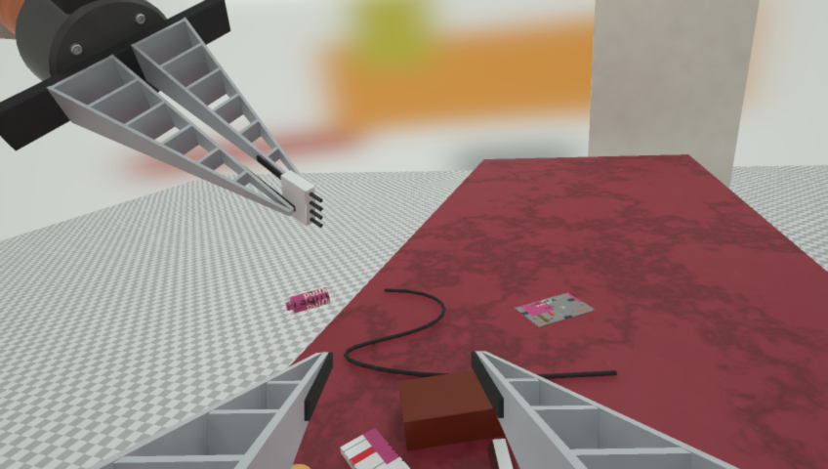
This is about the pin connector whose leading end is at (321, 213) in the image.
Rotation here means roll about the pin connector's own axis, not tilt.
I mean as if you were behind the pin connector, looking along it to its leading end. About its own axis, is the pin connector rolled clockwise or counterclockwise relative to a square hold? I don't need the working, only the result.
counterclockwise
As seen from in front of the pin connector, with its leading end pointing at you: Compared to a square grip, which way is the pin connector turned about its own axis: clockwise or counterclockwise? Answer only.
clockwise
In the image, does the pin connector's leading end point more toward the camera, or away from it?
toward
